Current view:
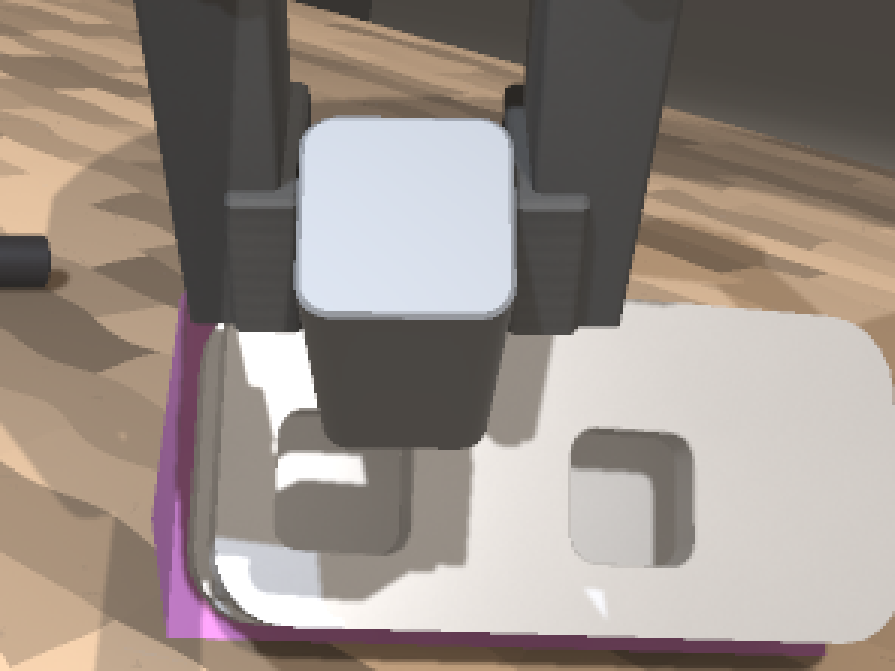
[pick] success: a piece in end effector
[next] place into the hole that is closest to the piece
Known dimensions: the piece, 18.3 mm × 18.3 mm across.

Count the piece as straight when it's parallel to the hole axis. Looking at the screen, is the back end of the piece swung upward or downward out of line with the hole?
upward

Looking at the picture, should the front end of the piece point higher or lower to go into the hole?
higher

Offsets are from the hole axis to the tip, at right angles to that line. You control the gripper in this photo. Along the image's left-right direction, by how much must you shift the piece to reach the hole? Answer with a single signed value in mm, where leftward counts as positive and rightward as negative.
-6.4 mm

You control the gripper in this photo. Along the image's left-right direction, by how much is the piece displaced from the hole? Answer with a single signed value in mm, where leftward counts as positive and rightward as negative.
+6.4 mm

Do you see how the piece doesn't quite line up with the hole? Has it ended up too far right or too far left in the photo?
It's ended up too far left.

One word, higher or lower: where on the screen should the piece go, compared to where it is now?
lower

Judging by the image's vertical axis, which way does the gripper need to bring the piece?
Down

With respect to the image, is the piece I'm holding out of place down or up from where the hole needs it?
up

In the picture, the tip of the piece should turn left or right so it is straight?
left

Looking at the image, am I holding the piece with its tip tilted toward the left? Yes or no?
No
